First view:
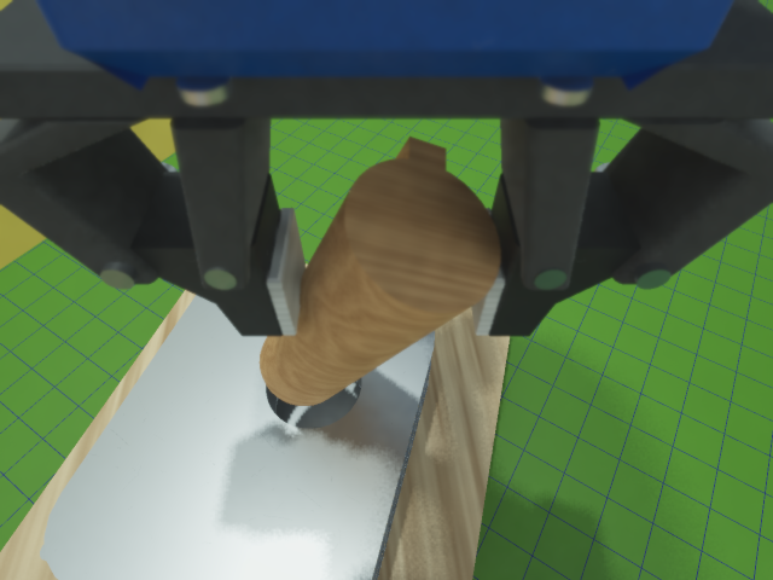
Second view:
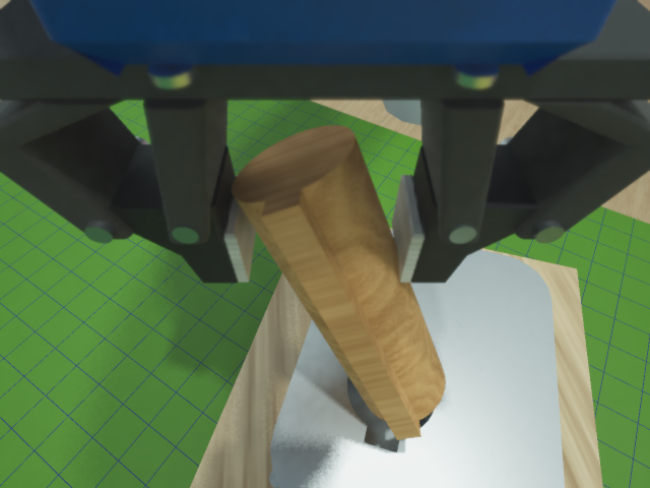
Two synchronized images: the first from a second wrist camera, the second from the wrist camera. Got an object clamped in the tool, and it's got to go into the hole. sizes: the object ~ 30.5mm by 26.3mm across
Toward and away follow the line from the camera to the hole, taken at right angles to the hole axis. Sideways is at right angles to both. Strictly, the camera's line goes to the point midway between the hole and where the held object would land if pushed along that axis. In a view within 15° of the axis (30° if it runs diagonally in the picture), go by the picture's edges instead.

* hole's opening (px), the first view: (314, 382)
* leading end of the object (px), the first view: (304, 361)
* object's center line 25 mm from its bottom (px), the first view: (327, 337)
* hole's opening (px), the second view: (391, 387)
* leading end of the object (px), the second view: (402, 382)
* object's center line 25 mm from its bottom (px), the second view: (378, 334)
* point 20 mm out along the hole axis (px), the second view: (400, 364)
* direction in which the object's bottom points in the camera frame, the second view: [0.38, 0.73, 0.57]
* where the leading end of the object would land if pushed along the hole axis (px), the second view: (397, 392)
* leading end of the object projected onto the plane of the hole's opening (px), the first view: (308, 377)

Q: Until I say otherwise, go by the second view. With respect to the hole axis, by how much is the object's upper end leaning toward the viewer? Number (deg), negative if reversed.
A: -1

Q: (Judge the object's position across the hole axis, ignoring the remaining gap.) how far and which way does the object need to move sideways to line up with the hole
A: 2.5 mm left

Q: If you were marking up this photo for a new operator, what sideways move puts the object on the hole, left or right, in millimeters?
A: Left, 2.5 mm

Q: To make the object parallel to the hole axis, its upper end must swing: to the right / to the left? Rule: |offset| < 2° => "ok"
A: right

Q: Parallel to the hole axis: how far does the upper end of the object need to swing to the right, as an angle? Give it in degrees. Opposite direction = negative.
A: 26

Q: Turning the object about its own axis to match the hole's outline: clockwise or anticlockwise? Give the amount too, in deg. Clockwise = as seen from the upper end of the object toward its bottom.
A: 16° clockwise

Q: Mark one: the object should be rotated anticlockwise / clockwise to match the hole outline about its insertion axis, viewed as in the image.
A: clockwise

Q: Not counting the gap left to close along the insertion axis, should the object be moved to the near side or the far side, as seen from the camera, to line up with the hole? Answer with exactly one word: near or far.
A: far

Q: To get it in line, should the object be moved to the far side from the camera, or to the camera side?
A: To the far side from the camera, 0.7 mm.

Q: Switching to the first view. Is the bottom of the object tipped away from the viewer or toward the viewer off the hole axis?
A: away

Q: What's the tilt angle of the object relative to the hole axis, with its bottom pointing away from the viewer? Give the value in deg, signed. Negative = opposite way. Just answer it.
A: 21
